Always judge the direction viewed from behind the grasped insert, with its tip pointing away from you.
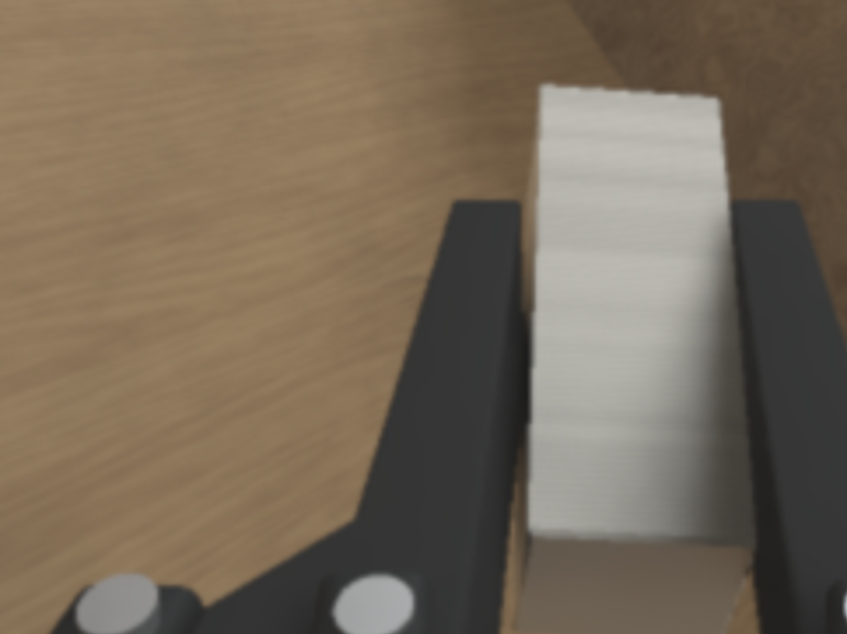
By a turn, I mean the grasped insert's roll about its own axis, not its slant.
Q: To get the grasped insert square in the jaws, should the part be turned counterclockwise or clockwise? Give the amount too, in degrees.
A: counterclockwise, 7 deg
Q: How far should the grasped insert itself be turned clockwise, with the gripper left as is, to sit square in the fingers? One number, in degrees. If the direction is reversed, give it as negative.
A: -7
